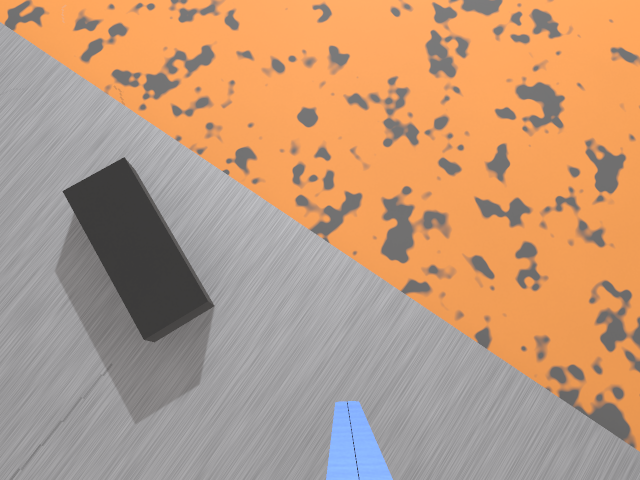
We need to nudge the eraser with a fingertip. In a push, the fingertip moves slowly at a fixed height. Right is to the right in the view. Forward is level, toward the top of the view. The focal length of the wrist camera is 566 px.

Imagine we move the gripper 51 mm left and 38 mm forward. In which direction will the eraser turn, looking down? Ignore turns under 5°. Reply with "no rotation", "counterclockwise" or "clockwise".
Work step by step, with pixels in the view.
The push goes from [346, 409] to [175, 277].
In the view, it goes mostly left.
The center of mass is at [139, 249].
The push's line passes through the center of mass.
Pushing left, through the center of mass, slides it with almost no turn.
Answer: no rotation
